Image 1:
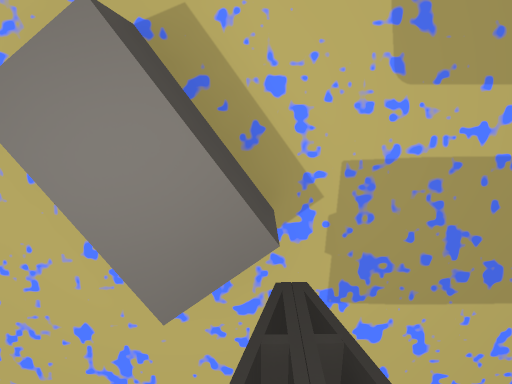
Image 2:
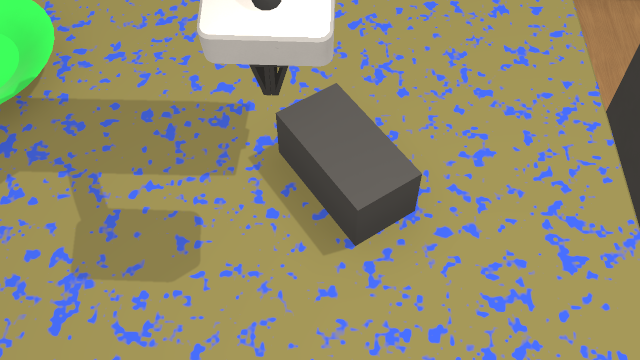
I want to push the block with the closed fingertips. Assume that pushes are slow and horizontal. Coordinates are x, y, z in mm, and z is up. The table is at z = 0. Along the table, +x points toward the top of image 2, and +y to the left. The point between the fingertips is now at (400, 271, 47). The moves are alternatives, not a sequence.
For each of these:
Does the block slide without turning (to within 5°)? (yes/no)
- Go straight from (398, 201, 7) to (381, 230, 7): no
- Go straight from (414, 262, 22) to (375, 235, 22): yes
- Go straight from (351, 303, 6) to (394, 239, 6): no
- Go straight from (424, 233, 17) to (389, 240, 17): no
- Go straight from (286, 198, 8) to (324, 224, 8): no
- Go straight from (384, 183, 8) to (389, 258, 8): no
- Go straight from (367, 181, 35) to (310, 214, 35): no
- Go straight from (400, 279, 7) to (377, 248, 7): yes
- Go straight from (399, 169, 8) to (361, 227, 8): no
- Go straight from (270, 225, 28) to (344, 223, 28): no
